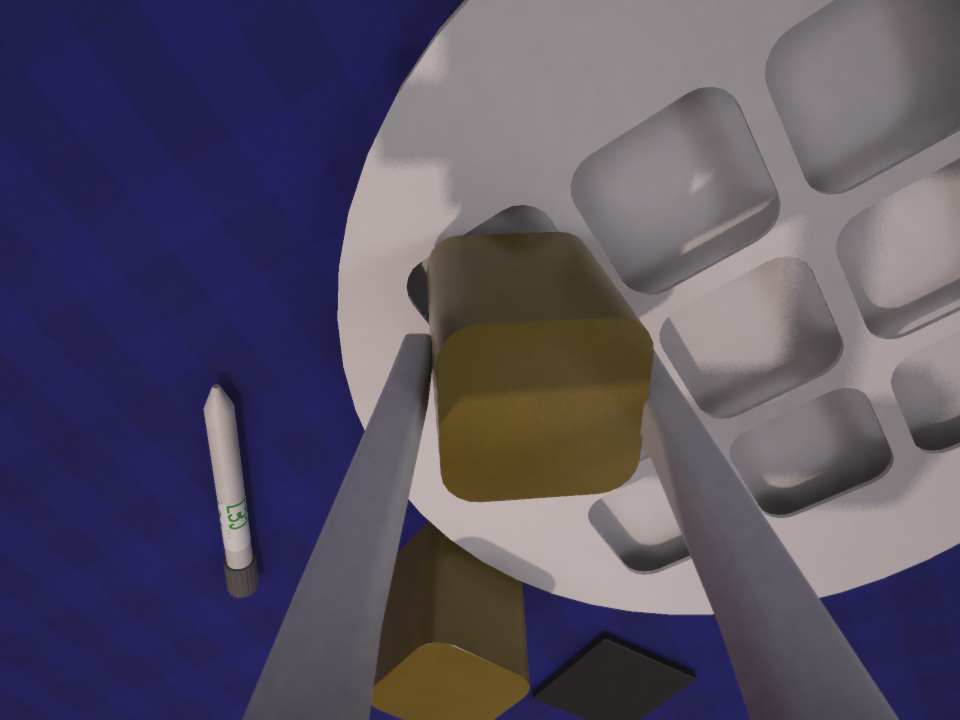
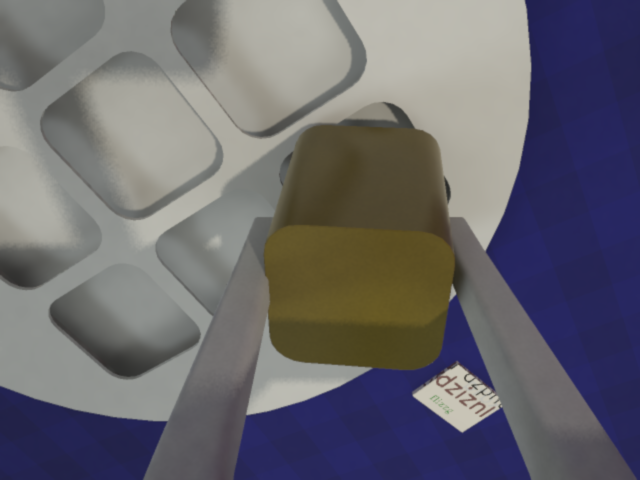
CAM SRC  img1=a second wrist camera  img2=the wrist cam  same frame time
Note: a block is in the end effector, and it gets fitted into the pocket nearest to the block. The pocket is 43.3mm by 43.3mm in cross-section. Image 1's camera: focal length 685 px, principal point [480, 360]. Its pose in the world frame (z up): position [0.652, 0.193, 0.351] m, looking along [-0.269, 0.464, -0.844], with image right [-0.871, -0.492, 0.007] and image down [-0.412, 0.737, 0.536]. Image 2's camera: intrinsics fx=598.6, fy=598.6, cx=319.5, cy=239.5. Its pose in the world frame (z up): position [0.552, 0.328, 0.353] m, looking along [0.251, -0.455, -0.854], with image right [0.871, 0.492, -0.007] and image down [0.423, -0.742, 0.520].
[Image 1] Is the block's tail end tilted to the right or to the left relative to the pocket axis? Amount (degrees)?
6° right
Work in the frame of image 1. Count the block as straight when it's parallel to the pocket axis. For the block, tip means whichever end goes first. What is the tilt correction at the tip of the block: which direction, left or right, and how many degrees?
Right, 6°
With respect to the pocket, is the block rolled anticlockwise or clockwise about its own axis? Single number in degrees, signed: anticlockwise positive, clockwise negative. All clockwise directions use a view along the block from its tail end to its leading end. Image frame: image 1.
-34
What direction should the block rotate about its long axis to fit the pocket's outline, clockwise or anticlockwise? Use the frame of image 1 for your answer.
anticlockwise
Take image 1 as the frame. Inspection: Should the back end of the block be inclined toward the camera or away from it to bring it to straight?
The back end should be inclined 3° away from the camera.
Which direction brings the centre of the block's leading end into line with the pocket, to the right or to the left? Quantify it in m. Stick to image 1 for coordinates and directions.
0.000 m
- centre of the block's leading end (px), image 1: [508, 309]
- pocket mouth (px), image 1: [505, 299]
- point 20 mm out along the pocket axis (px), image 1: [509, 337]
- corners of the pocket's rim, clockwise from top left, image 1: [392, 279], [533, 190], [614, 319], [483, 391]
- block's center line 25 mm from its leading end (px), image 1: [523, 354]
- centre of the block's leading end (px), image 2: [365, 190]
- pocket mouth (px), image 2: [365, 185]
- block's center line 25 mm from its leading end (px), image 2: [361, 238]
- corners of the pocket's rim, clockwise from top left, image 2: [267, 167], [391, 89], [461, 203], [344, 266]
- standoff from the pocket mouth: 0.005 m
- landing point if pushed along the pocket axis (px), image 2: [364, 184]
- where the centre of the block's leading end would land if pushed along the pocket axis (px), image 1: [507, 301]
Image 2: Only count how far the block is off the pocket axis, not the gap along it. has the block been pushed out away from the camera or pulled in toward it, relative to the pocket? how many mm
pulled in toward the camera, 1 mm
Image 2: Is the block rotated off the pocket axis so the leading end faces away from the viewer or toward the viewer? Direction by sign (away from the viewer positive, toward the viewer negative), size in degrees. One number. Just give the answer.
-3
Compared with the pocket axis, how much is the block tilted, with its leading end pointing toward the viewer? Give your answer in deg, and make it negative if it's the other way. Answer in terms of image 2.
3
